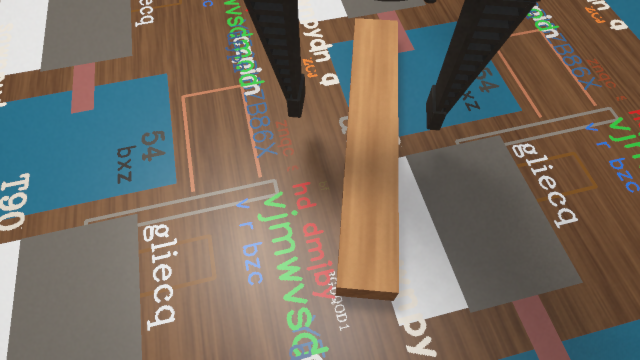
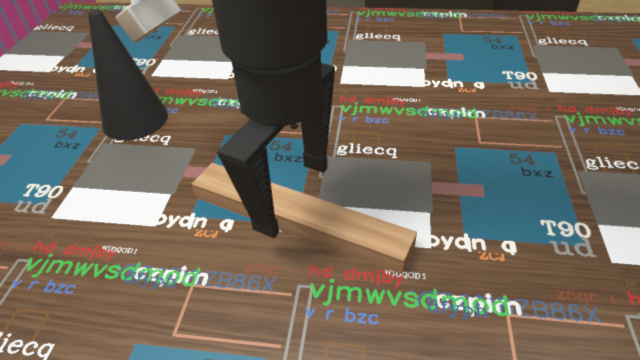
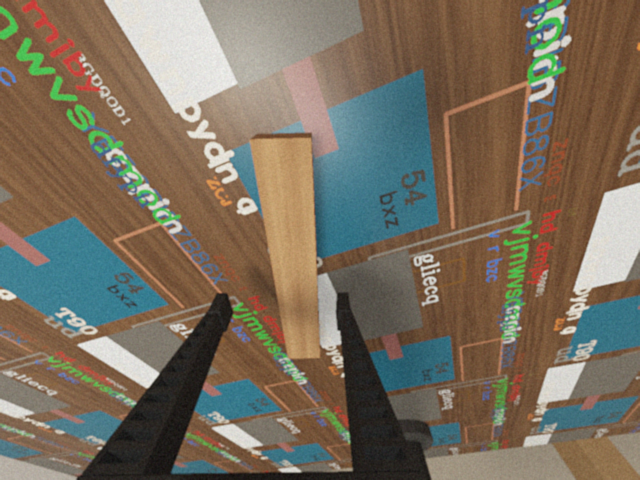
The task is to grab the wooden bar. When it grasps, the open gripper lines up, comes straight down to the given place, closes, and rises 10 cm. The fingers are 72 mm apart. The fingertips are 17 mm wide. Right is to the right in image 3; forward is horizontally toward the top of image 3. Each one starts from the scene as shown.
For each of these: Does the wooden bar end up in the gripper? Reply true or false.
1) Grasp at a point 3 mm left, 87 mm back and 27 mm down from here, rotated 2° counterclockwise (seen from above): true
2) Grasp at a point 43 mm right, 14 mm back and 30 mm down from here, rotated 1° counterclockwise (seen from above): false
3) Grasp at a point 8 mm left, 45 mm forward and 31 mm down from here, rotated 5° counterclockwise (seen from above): true
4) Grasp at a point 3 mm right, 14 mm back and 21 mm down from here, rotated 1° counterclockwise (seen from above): true
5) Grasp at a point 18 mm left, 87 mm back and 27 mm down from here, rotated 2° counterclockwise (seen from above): false
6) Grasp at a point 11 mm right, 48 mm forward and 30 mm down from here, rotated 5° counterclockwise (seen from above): true
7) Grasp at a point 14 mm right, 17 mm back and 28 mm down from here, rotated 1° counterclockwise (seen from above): true
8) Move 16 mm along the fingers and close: false
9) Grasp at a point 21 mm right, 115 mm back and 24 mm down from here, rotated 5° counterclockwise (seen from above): false
